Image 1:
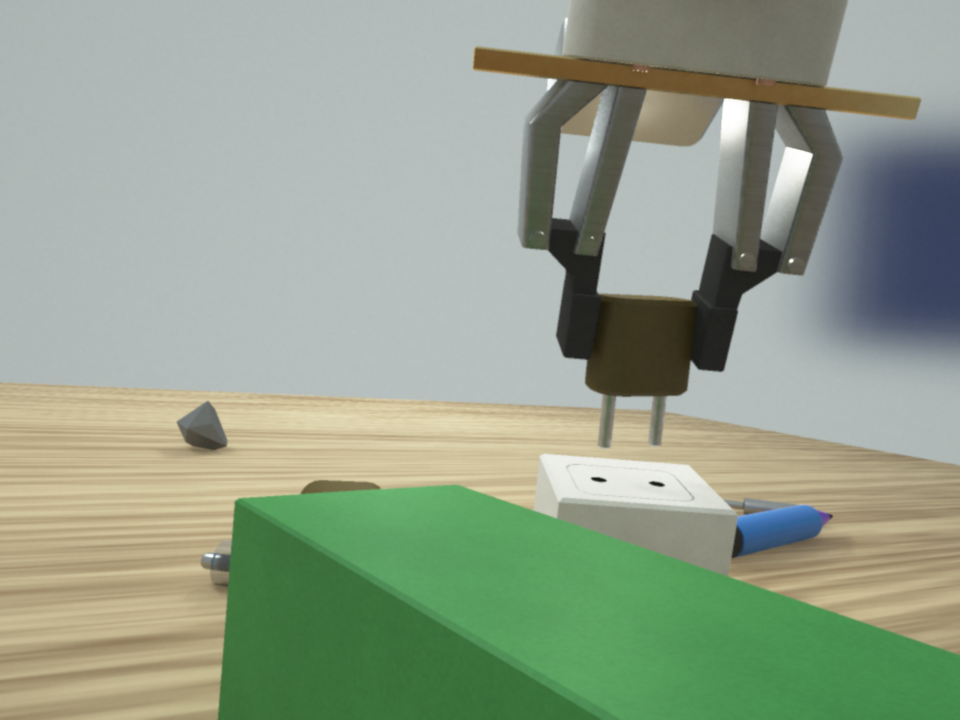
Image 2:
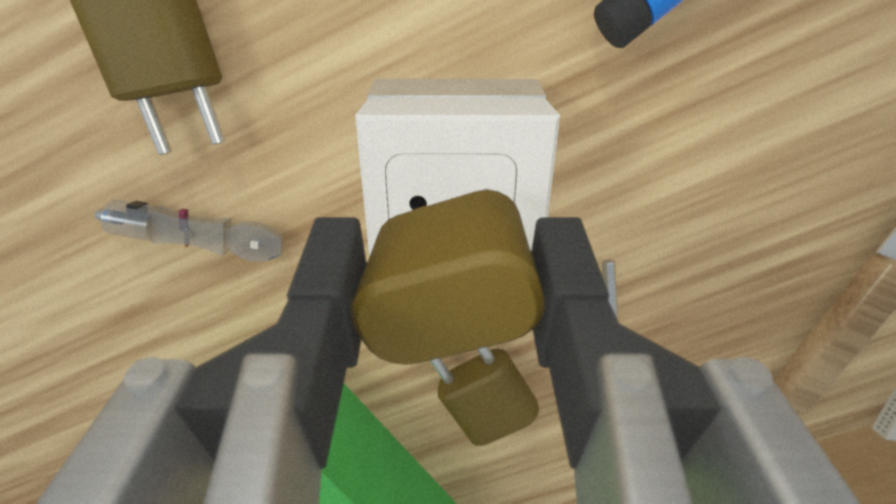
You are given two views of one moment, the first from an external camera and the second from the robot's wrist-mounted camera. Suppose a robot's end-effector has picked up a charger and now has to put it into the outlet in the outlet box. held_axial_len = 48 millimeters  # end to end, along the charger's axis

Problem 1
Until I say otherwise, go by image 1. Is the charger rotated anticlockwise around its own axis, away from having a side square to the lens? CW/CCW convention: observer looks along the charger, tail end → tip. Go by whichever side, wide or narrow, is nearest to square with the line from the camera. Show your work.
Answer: Across its tip, its midline runs from (598, 447) to (659, 445)
Square to the camera, that would run from (593, 441) to (666, 450)
So it's rolled about 34° anticlockwise
Answer: Yes
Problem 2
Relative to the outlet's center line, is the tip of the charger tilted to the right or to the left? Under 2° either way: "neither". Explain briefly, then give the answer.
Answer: Tip at (629, 446)
30 mm back along its center line: (639, 354)
If it were straight, that would be at (641, 355)
The difference has a component of 2.4 px to the left
At about 3.22 px/mm, that's 2.4 / 3.22 = 0.7 mm
Its tail end leans asin(0.7 / 30) = 1° that way, so its tip points to the right
Answer: neither
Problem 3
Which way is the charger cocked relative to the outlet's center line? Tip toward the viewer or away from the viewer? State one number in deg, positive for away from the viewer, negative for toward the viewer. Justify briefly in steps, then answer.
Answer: If it were straight, the charger would be seen about 75° from end-on
It's seen about 75° from end-on
Its tail end leans 75 - 75 = 0°
Answer: 0
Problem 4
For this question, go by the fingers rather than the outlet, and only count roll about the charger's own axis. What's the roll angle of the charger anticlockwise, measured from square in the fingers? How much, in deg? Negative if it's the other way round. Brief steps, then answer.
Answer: Across its tip, its midline runs from (598, 447) to (659, 445)
Square in the fingers, that would run from (594, 444) to (664, 448)
So it's rolled about 19° anticlockwise
Answer: 19
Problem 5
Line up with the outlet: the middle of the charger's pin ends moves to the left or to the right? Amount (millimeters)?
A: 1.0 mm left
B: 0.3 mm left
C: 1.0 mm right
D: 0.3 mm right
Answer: C
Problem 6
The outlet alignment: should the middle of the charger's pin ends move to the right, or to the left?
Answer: Right
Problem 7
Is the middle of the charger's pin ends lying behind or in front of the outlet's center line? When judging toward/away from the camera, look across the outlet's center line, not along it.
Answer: Behind
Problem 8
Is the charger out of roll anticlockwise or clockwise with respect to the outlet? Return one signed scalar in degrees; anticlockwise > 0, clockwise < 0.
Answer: 19
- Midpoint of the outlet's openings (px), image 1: (627, 481)
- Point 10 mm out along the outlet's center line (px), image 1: (631, 451)
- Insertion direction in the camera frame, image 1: [-0.09, 0.98, 0.17]
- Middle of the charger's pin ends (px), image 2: (451, 205)
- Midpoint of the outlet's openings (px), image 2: (450, 203)
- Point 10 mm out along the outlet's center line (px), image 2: (451, 218)
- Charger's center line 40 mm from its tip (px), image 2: (447, 290)
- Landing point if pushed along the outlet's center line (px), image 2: (451, 190)
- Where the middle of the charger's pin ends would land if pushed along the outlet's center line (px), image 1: (625, 477)
